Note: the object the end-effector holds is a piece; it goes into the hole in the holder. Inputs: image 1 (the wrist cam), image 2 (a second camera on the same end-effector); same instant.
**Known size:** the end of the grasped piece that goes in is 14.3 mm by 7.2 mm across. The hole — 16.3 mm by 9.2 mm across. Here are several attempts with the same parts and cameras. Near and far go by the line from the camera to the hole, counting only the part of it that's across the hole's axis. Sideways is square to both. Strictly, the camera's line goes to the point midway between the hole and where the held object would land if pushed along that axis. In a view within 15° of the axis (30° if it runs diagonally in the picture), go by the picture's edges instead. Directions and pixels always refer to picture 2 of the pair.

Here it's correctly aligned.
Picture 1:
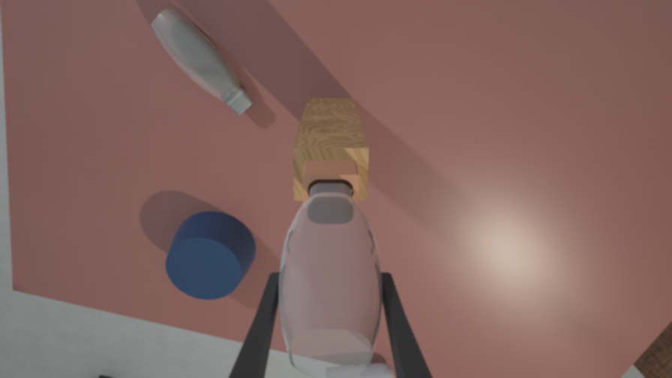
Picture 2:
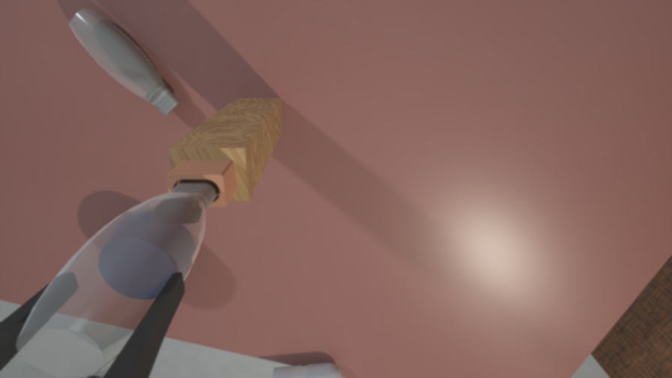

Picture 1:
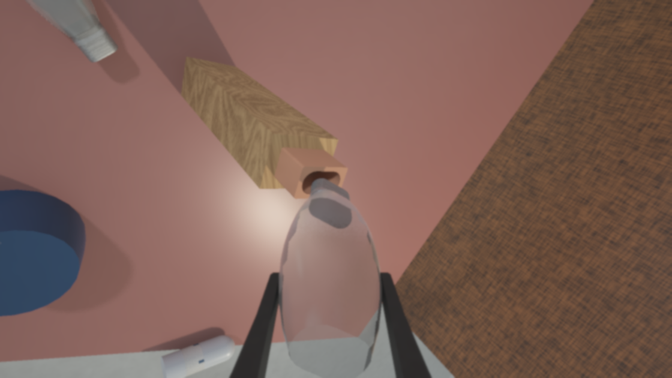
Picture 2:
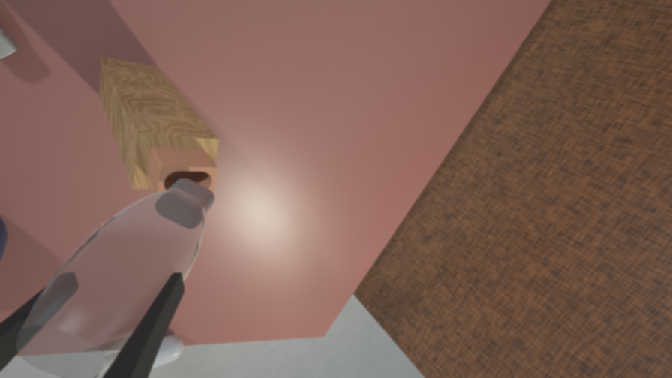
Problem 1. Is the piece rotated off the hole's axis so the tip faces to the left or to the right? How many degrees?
28° right

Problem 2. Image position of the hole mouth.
[188, 182]
